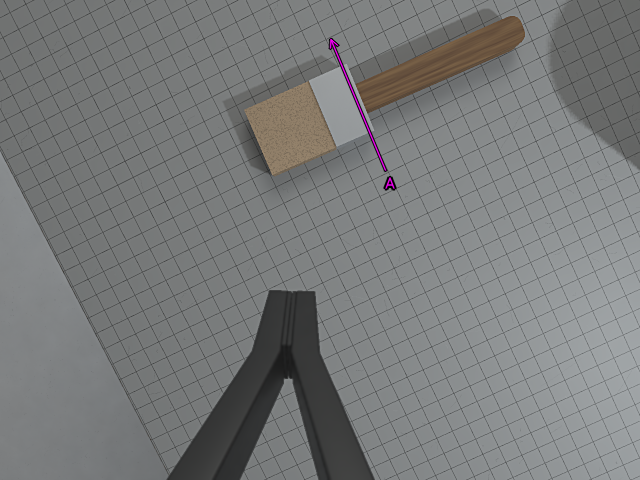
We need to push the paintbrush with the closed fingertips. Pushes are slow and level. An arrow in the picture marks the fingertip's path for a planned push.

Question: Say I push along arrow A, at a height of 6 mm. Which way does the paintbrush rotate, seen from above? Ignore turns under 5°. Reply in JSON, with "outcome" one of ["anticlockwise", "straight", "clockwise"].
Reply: {"outcome": "clockwise"}

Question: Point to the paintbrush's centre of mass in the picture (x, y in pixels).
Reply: (361, 99)
